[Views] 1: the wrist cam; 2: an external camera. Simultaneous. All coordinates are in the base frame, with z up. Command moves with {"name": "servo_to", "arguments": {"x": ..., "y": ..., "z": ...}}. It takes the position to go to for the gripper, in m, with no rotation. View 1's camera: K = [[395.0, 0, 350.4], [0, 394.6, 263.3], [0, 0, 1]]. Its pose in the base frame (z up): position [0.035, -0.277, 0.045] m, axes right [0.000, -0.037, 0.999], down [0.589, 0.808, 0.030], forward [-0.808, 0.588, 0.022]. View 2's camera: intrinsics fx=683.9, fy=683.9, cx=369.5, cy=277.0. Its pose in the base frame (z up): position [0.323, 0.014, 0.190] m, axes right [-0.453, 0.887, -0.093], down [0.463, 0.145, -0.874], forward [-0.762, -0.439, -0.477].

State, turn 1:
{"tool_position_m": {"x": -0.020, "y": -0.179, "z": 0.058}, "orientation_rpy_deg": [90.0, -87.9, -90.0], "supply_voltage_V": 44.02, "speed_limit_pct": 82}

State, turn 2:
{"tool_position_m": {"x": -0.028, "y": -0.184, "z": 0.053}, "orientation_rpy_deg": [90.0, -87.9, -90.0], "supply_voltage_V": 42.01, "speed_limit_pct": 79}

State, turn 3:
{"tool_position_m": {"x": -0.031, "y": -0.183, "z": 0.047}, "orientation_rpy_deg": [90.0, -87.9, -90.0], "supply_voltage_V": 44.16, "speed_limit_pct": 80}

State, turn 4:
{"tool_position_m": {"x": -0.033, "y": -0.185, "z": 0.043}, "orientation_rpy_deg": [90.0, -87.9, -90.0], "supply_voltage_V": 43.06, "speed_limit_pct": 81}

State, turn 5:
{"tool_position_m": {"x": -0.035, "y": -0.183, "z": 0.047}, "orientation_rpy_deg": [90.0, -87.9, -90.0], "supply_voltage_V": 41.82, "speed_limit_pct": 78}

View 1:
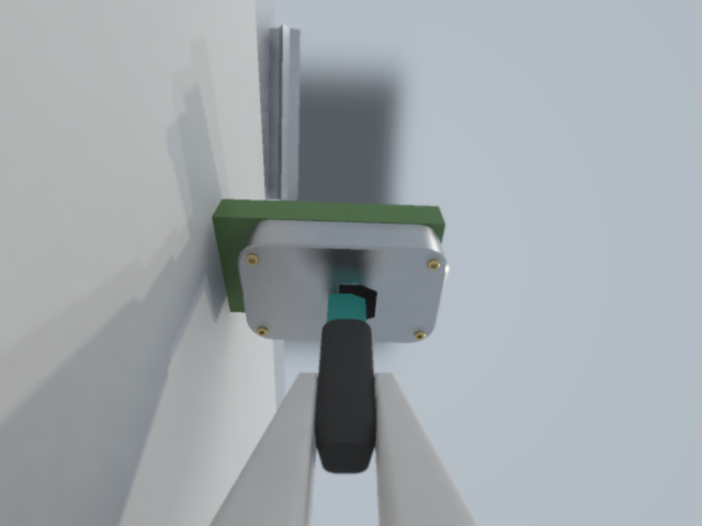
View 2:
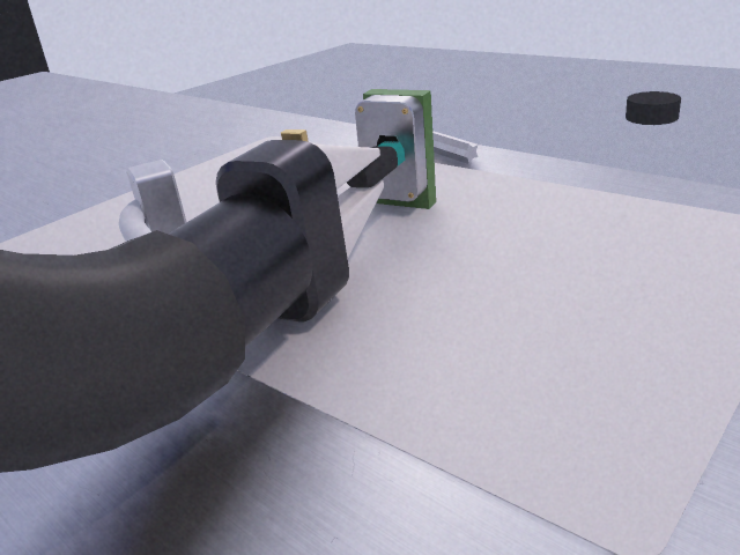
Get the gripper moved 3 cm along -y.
{"name": "servo_to", "arguments": {"x": -0.035, "y": -0.213, "z": 0.047}}
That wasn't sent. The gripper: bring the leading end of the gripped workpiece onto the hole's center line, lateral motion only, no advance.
{"name": "servo_to", "arguments": {"x": -0.035, "y": -0.186, "z": 0.050}}
